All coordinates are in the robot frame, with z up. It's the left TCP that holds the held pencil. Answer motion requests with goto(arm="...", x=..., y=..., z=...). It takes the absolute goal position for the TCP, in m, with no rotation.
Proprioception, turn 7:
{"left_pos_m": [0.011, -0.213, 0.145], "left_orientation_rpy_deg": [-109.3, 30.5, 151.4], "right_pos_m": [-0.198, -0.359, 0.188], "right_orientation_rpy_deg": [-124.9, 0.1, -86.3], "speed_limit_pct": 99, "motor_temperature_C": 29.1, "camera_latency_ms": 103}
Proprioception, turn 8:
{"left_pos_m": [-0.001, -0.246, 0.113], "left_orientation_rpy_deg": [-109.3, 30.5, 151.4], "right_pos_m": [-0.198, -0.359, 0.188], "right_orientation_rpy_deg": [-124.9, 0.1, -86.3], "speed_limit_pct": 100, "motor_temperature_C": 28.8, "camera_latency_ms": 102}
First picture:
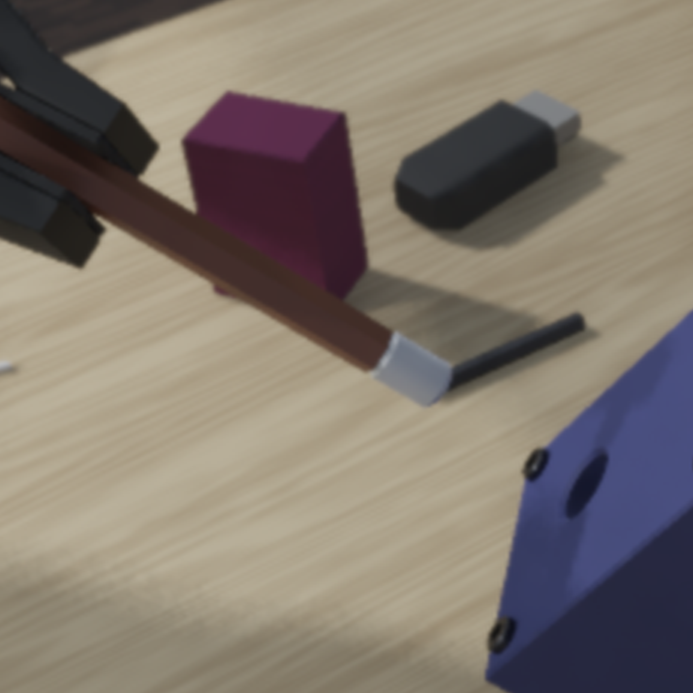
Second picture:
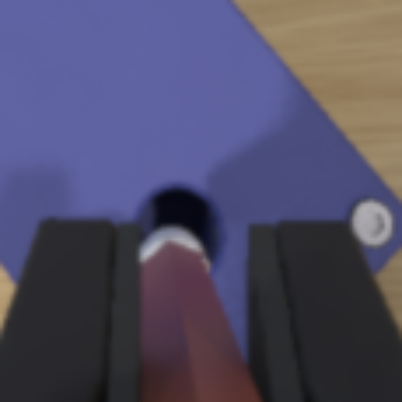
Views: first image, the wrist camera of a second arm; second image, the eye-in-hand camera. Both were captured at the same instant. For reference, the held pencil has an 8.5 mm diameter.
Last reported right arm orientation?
[-124.9, 0.1, -86.3]
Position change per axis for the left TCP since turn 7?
[-0.012, -0.033, -0.032]
